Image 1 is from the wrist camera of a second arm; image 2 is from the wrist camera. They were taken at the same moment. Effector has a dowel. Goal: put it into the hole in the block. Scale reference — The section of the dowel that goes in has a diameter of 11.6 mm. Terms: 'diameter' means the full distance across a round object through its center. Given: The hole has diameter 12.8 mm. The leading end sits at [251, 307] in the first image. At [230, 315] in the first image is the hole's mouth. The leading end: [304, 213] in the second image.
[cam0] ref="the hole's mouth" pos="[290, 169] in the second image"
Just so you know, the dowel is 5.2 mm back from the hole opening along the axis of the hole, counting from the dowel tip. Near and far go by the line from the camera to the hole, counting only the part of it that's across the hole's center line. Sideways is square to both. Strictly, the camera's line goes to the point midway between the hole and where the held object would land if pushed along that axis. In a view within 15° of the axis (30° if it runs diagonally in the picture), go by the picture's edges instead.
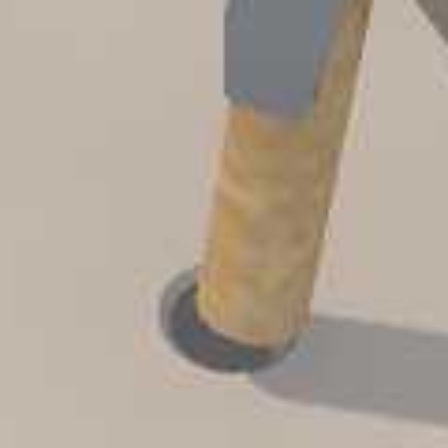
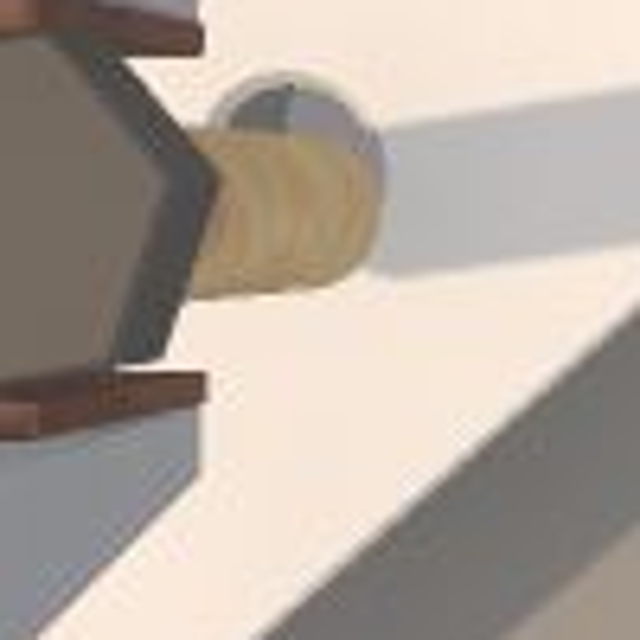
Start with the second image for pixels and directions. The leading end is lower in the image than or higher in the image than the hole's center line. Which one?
lower
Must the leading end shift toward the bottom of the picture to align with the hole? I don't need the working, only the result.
no
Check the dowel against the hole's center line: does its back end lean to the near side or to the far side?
near side
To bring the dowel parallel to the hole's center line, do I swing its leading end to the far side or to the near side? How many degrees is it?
7 degrees to the near side
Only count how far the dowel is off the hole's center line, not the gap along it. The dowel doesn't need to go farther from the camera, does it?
Yes, it does.
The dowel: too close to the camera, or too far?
Too close
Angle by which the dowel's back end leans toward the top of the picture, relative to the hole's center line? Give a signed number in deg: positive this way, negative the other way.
9
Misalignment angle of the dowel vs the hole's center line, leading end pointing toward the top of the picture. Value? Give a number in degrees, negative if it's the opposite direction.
-9
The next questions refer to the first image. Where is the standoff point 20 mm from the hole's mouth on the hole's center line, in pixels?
[244, 184]
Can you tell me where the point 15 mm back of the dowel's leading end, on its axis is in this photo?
[274, 189]
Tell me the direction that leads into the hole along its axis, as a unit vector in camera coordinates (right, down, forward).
[-0.05, 0.78, 0.62]
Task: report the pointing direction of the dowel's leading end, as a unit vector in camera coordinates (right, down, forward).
[-0.13, 0.87, 0.47]
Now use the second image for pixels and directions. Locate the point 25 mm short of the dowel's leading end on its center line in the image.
[197, 213]
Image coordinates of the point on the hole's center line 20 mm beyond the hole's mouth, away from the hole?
[203, 219]
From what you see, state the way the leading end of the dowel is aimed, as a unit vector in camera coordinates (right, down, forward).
[0.15, -0.02, 0.99]
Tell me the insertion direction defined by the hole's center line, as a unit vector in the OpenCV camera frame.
[0.17, -0.21, 0.96]
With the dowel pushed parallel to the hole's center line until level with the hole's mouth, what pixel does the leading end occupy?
[325, 200]
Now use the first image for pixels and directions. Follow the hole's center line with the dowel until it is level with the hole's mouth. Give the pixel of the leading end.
[248, 339]
